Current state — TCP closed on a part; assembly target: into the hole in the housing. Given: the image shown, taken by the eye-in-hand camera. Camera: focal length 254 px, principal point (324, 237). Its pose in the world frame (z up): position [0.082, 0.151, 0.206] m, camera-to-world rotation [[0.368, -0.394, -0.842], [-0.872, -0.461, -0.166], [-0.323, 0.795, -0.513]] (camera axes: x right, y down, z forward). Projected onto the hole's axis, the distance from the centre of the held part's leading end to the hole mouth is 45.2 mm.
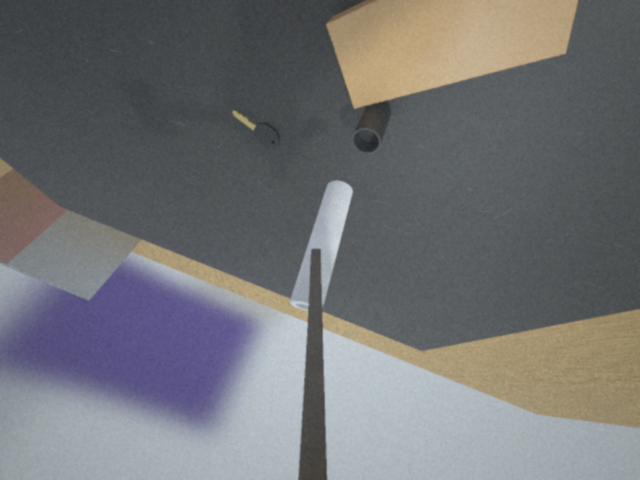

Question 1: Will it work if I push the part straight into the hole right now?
No. Tilt the part's back end 5° left and 4° toward the camera, pivoting on its tip. Move the part 4.3 mm right and 6.5 mm toward the camera. Then push it straight in.
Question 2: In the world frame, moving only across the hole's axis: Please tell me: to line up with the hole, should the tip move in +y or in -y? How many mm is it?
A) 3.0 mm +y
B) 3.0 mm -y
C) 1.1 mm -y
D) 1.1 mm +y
B
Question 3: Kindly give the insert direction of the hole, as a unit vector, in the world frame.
[0.00, 0.00, -1.00]
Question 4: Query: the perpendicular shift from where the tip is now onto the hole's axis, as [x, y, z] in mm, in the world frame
[7.2, -3.0, 0.0]
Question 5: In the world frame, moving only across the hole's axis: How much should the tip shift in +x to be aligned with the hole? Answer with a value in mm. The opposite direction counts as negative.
7.2
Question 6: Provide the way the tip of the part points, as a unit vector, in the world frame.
[0.05, 0.10, -0.99]
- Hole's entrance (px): (366, 141)
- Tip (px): (339, 189)
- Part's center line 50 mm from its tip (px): (319, 259)
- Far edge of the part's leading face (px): (336, 197)
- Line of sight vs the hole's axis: 37°
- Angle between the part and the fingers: 24°
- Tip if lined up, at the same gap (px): (348, 185)
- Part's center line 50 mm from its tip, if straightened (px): (312, 254)
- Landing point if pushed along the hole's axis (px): (357, 146)
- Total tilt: 6°
